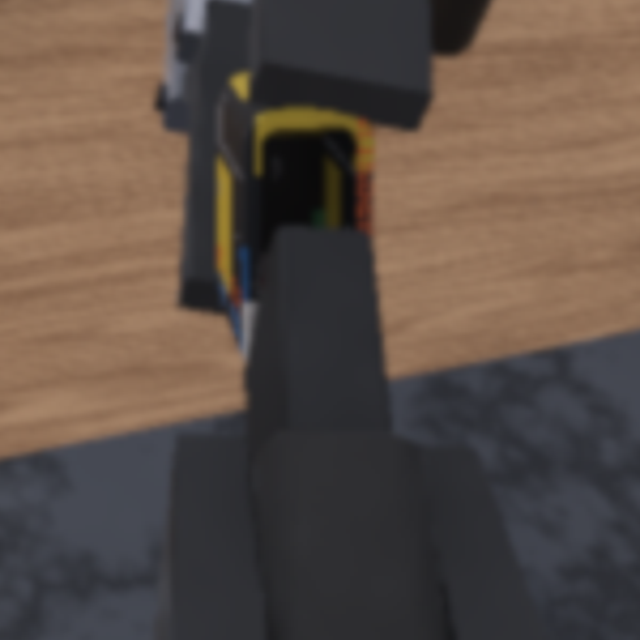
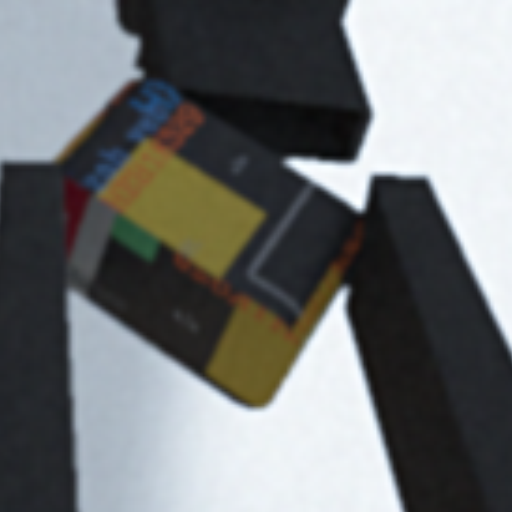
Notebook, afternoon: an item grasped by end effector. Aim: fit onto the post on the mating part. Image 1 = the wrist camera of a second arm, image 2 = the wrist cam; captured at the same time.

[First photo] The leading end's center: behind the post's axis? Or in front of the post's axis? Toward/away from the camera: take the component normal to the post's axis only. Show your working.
The first photo: leading end at (308, 247), post at (305, 308)
The second photo: leading end at (233, 182), post at (262, 126)
Let g be the gap along the axis, d the offset away from the first photo's camera, and s the offset to the right in the first photo
s ≈ 0.8 mm
In the first photo it looks 6.6 mm out along the axis: 0.81 g - 0.58 d = 6.6
In the second photo it looks -4.6 mm across the axis (right is positive): -0.82 d + 0.57 s = -4.6
Solving: g = 12.6 mm, d = 6.2 mm
Final answer: Behind
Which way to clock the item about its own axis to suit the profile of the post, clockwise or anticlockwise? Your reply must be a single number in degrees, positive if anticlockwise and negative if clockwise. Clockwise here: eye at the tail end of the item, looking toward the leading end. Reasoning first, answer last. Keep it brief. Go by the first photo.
Across its leading end, its midline runs from (242, 250) to (373, 244)
Matched to the post, that would run from (242, 246) to (373, 248)
So it's rolled about 4° clockwise
Final answer: 4
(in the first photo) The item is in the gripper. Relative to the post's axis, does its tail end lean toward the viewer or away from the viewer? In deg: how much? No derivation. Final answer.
Away, 33 degrees
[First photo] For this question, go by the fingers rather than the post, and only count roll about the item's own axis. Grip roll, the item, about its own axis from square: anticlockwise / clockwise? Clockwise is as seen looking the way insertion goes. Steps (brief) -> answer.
Across its leading end, its midline runs from (242, 250) to (373, 244)
Square in the fingers, that would run from (243, 239) to (372, 255)
So it's rolled about 10° clockwise
Final answer: Clockwise
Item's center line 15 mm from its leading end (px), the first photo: (284, 207)
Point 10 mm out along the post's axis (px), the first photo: (299, 231)
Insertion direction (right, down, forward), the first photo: [0.00, 0.71, -0.71]
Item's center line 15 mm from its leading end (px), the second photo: (169, 264)
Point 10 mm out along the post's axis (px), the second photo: (276, 184)
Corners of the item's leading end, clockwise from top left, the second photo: (131, 63), (381, 218), (336, 303), (102, 150)
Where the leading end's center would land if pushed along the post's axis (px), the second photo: (218, 108)
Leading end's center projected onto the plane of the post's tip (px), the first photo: (315, 342)
